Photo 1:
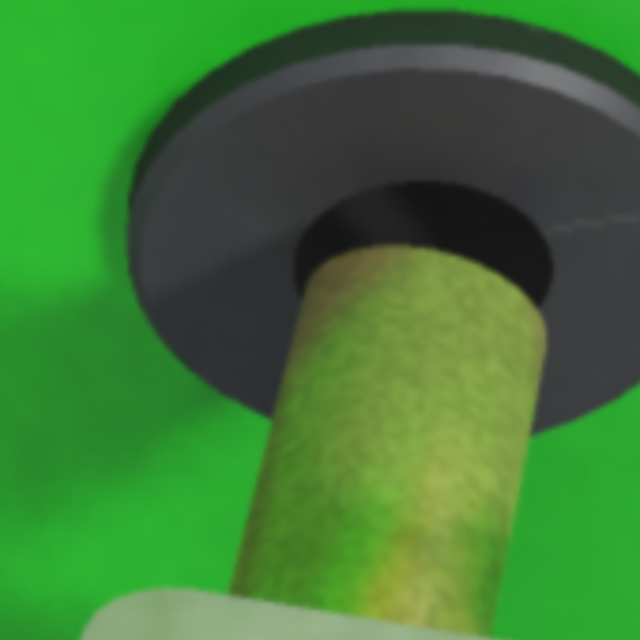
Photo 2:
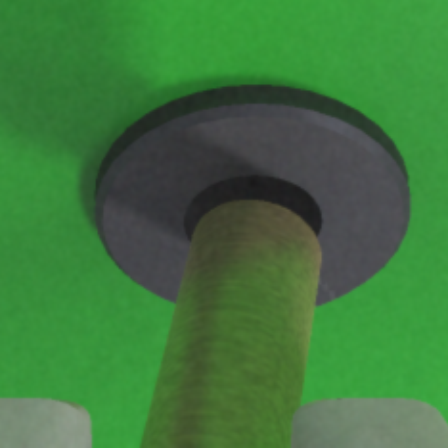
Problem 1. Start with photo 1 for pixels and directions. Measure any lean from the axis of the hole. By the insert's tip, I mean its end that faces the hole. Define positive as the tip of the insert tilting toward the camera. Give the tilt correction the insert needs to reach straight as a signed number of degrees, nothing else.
-7
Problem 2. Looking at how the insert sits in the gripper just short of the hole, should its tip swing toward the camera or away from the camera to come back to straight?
Its tip should swing 7° away from the camera.
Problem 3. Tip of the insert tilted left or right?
Right
